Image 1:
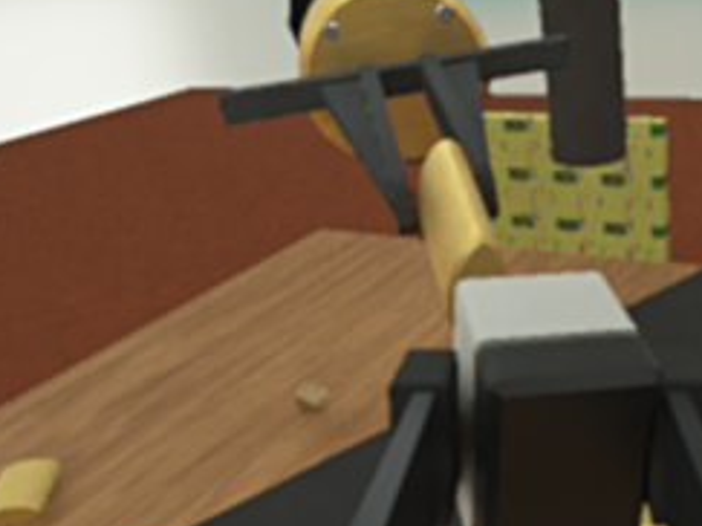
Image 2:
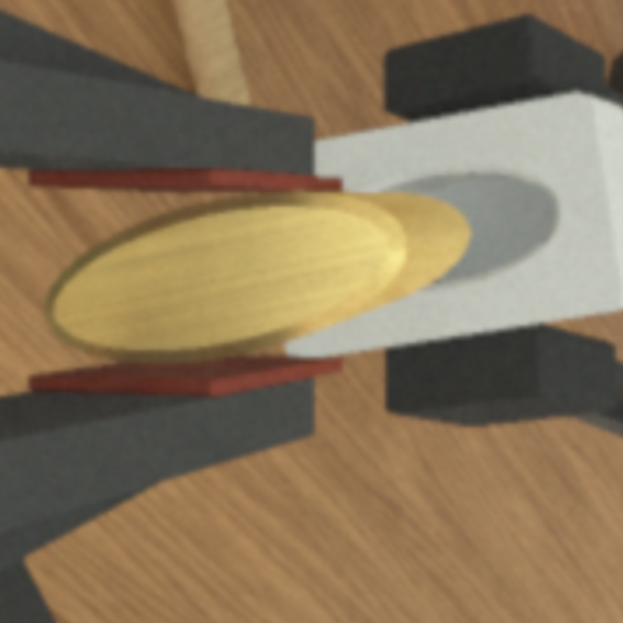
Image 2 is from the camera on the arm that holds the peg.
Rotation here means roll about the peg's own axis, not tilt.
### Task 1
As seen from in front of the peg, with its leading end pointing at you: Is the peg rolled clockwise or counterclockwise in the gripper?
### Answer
clockwise
